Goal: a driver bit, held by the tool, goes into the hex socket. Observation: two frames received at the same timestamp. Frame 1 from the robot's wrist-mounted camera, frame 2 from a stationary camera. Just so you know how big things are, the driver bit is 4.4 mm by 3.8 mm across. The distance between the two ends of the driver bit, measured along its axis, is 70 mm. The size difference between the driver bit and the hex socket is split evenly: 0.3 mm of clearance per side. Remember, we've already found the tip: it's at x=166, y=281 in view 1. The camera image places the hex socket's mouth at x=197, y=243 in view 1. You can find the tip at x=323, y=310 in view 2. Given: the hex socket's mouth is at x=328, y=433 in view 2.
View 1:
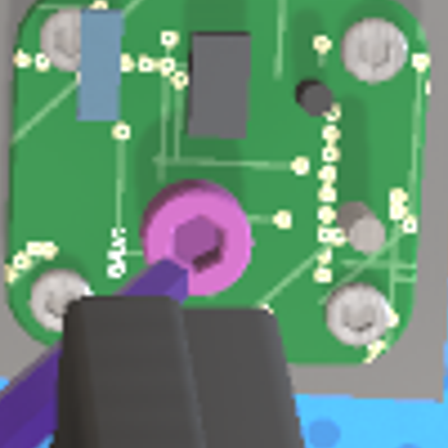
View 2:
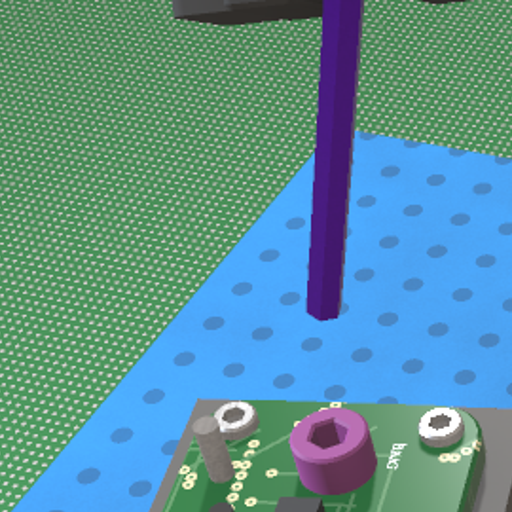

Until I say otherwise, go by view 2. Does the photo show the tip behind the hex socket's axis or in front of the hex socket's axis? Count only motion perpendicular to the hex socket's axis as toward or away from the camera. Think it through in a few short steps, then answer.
Tip at x=323, y=310, hex socket at x=328, y=433
Gap along the axis ≈ 21.4 mm
Pushed straight in, it lands at x=357, y=437
Its miss has a component of 12.1 px toward the viewer
Scale that way ≈ 5.29 px/mm
Offset = 12.1 / 5.29 = 2.3 mm
Answer: in front
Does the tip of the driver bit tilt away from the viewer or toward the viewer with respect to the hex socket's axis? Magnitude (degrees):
away, 6°
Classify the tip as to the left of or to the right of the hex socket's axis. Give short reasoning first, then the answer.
Tip at x=323, y=310, hex socket at x=328, y=433
Gap along the axis ≈ 21.4 mm
Pushed straight in, it lands at x=357, y=437
Its miss has a component of 27.0 px to the right
Scale that way ≈ 7.97 px/mm
Offset = 27.0 / 7.97 = 3.4 mm
Answer: right
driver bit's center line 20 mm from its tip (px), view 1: x=111, y=332
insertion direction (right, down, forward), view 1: [0.11, -0.13, 0.99]
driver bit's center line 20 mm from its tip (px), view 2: x=332, y=180
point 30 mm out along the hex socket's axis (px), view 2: x=276, y=250
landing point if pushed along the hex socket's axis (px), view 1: x=154, y=234
